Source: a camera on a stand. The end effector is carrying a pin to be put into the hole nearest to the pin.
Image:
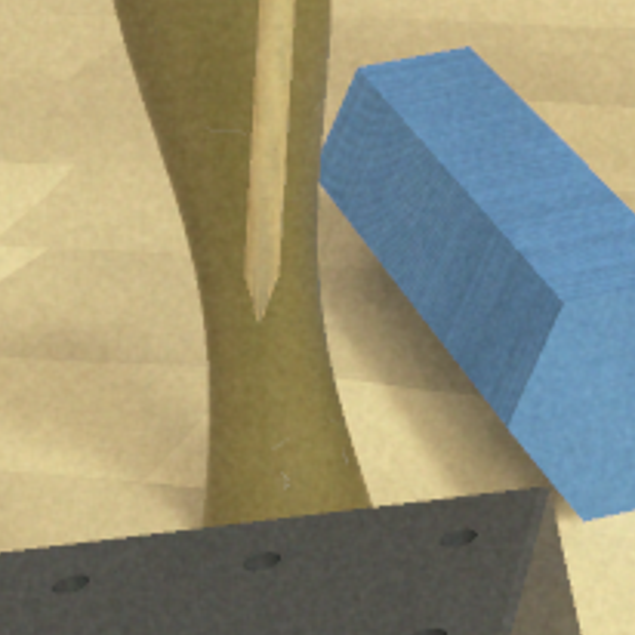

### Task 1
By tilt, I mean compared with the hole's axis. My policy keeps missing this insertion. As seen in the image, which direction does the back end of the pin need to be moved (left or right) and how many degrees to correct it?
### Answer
Left, 15.3 degrees
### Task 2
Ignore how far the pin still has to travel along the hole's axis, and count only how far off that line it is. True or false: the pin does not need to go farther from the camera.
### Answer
False
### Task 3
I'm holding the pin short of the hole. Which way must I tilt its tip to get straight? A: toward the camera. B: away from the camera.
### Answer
A
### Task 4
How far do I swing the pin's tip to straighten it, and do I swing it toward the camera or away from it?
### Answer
4.5°, toward the camera
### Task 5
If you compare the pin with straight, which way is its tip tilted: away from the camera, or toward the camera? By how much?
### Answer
Away from the camera, 4.5 degrees
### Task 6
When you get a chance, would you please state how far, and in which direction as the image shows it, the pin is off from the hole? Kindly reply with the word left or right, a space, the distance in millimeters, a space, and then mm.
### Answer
right 4.9 mm
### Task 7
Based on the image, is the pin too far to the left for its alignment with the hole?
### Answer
No
